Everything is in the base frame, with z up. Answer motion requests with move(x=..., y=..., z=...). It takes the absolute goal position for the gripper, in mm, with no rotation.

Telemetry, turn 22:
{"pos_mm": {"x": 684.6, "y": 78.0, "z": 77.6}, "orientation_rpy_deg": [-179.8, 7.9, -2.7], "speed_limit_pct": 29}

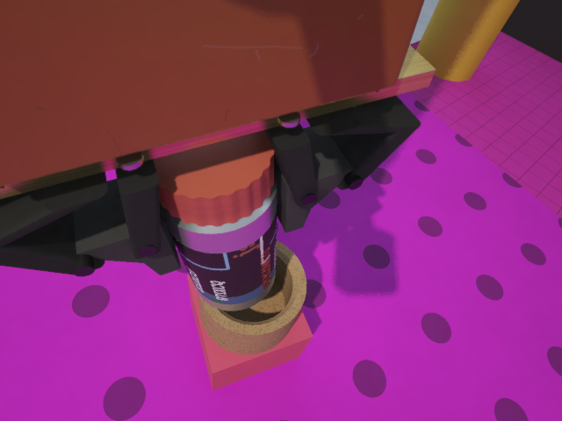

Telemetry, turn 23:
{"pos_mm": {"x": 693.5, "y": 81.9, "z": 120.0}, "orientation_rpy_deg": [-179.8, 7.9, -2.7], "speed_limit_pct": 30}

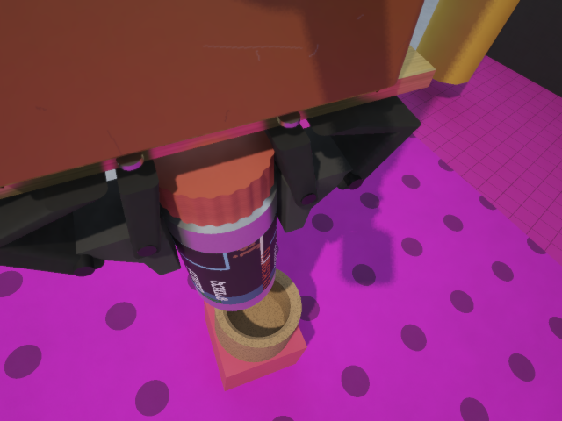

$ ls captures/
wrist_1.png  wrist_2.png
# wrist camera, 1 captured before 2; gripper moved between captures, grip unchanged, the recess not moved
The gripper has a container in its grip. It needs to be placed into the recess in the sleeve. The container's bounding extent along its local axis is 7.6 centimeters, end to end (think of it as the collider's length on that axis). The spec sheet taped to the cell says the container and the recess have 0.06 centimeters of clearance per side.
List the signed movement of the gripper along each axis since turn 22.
{"x": 8.9, "y": 3.9, "z": 42.4}
